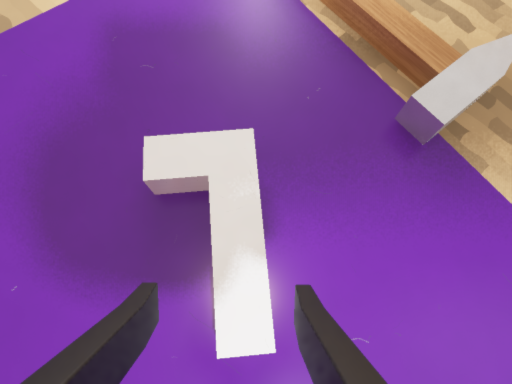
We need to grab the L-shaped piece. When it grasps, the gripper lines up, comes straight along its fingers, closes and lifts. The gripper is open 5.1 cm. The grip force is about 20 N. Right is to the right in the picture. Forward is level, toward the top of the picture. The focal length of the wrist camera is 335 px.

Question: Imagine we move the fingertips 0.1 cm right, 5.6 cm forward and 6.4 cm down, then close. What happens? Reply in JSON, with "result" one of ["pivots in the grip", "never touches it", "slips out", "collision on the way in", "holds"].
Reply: {"result": "holds"}
